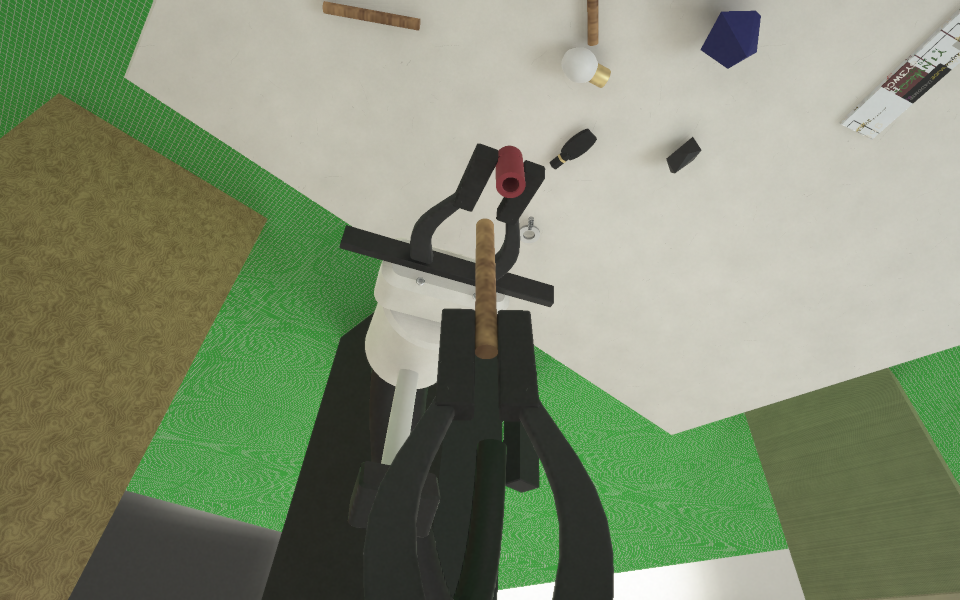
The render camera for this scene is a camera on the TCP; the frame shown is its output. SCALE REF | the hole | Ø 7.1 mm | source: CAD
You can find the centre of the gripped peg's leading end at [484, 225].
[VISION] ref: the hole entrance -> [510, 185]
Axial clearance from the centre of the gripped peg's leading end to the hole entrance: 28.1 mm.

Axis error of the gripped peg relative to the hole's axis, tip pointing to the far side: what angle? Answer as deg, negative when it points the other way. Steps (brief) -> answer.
Tip at [484, 225]
50 mm back along its center line: [486, 323]
If it were straight, that would be at [484, 321]
The difference has a component of 2.1 px to the far side
At about 2.19 px/mm, that's 2.1 / 2.19 = 1.0 mm
Its back end leans asin(1.0 / 50) = 1° that way, so its tip points to the near side
Answer: -1

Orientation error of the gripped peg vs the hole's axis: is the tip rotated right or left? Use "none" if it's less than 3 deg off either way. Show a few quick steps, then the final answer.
Tip at [484, 225]
50 mm back along its center line: [486, 323]
If it were straight, that would be at [484, 321]
The difference has a component of 1.6 px right
At about 3.22 px/mm, that's 1.6 / 3.22 = 0.5 mm
Its back end leans asin(0.5 / 50) = 1° that way, so its tip points left
Answer: none

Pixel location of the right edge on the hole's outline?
[519, 185]

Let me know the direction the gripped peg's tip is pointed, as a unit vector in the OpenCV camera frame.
[0.00, -0.72, 0.70]

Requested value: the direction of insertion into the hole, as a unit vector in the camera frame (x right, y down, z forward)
[0.01, -0.70, 0.71]

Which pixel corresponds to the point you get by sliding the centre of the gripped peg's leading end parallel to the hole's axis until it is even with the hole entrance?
[485, 186]
